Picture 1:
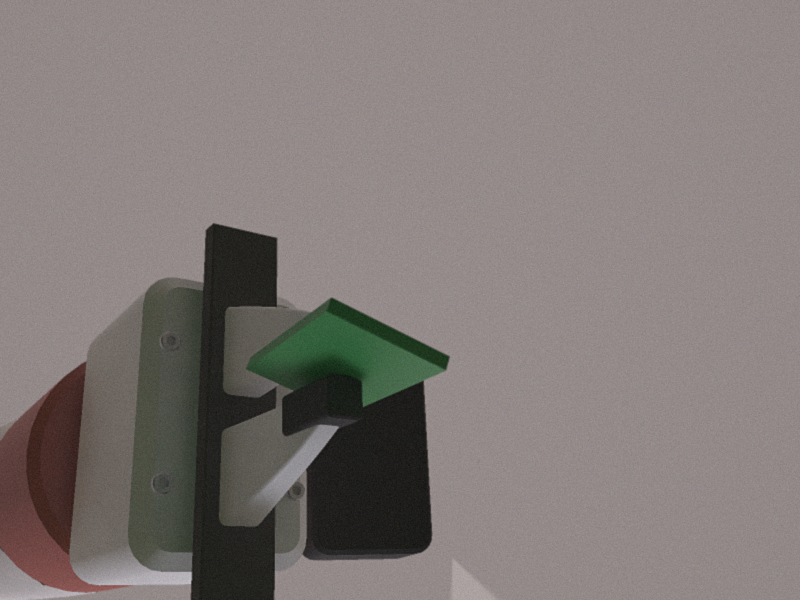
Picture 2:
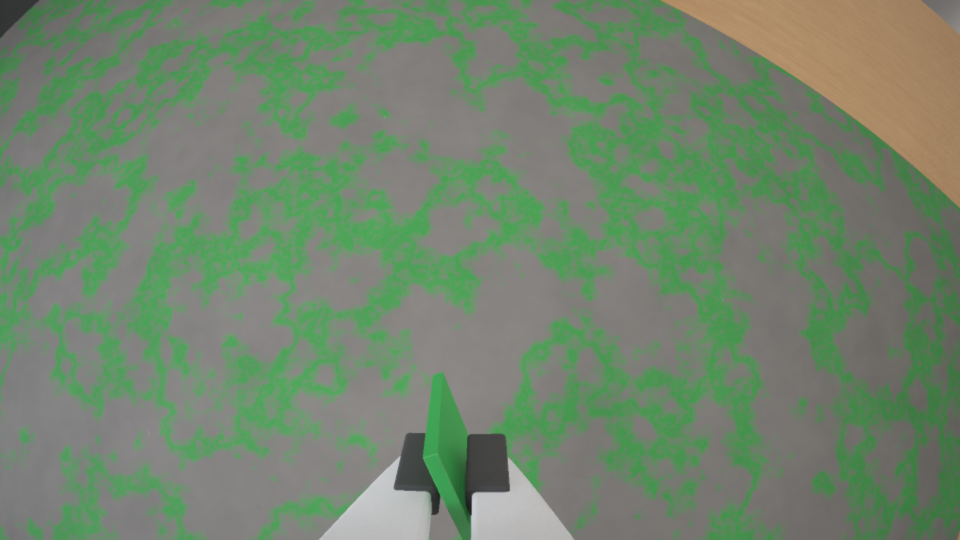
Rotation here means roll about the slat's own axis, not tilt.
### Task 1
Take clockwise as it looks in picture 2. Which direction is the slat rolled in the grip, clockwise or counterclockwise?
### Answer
counterclockwise

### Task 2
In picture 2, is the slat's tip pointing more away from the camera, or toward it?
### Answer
away

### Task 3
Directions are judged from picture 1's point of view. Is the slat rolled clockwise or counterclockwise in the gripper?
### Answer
clockwise

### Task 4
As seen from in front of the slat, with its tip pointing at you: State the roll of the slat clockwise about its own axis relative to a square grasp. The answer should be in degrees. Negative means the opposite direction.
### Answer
19
